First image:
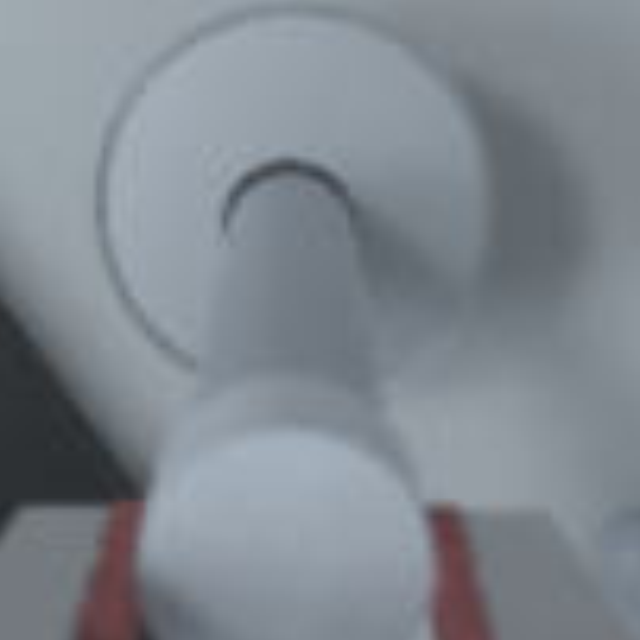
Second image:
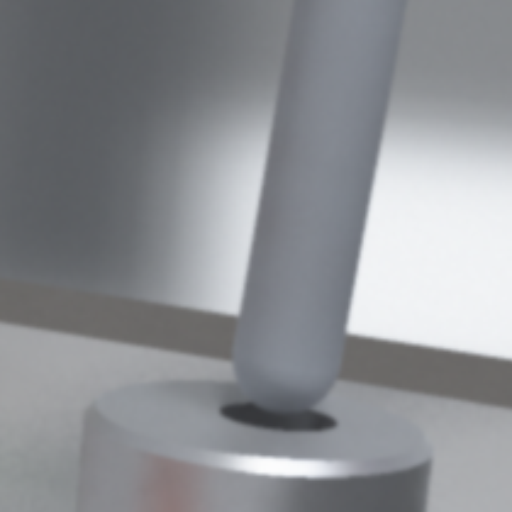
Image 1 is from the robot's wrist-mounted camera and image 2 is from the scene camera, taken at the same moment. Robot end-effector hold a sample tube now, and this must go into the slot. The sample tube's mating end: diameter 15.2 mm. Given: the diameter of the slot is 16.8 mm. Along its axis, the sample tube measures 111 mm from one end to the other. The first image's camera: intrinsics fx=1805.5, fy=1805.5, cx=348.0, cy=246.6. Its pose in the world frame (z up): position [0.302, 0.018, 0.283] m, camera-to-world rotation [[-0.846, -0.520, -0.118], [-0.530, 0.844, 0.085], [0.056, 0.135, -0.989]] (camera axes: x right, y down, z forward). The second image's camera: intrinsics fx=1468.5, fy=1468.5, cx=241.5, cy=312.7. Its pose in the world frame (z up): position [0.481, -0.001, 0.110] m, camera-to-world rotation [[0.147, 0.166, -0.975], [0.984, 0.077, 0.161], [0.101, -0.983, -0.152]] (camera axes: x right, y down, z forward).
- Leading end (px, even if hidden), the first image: (289, 226)
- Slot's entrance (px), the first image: (289, 228)
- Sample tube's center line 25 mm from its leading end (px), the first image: (289, 270)
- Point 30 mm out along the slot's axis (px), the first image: (296, 263)
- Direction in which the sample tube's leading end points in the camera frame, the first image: [-0.03, -0.20, 0.98]
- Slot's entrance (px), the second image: (278, 416)
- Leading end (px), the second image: (276, 411)
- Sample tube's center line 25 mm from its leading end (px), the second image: (308, 236)
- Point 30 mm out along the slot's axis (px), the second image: (301, 204)
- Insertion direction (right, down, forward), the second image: [-0.10, 0.98, 0.15]
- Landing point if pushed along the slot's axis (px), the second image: (276, 416)
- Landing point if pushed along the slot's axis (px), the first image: (289, 225)
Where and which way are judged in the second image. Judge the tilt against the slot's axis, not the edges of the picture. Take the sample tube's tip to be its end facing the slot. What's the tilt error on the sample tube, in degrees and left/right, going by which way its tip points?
3.9° left
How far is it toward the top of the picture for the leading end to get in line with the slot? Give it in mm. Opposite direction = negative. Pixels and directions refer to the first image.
0
